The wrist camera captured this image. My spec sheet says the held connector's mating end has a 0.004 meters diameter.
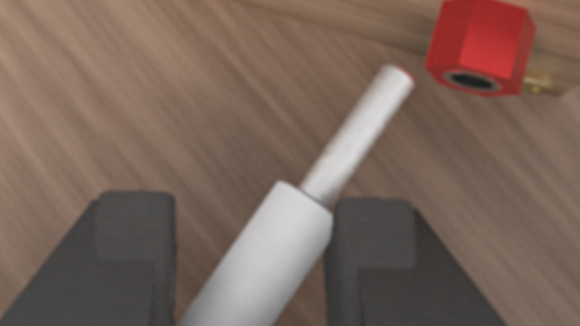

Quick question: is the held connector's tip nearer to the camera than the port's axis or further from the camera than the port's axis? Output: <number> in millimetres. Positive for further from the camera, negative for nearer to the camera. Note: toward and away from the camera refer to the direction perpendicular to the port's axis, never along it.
-2
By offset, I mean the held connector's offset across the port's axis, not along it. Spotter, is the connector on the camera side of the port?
Yes
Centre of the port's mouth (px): (471, 81)
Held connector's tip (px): (401, 71)
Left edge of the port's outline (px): (451, 76)
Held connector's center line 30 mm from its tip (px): (245, 295)
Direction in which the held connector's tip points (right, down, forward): [0.58, -0.80, 0.14]
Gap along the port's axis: 1 mm
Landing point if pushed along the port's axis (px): (404, 59)
